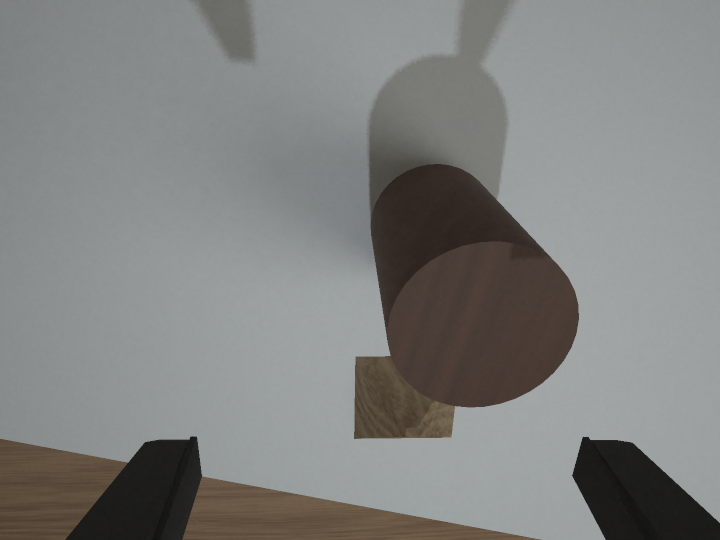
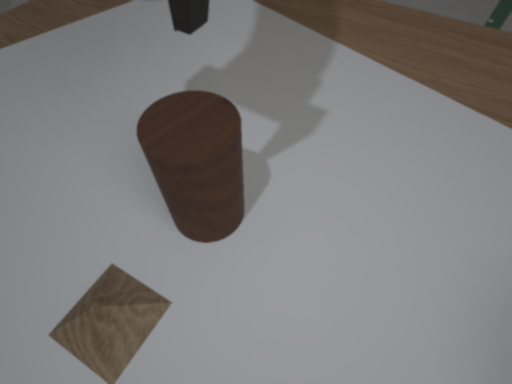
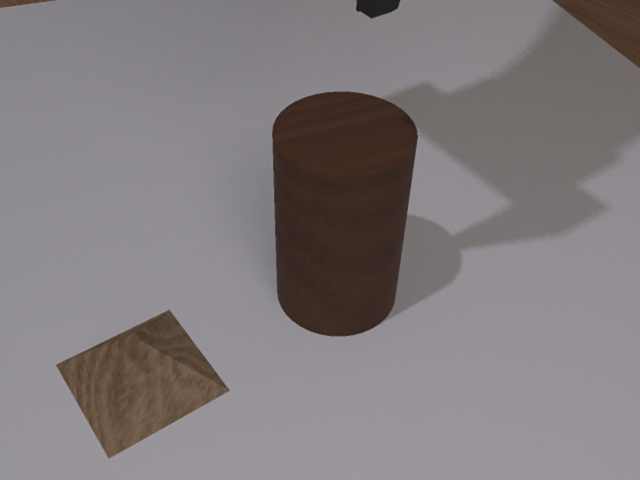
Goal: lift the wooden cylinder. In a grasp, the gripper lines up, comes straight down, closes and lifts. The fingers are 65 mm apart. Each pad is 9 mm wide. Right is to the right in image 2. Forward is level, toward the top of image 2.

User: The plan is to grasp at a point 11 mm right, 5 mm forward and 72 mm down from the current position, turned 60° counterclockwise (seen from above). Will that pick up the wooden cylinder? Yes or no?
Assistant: No
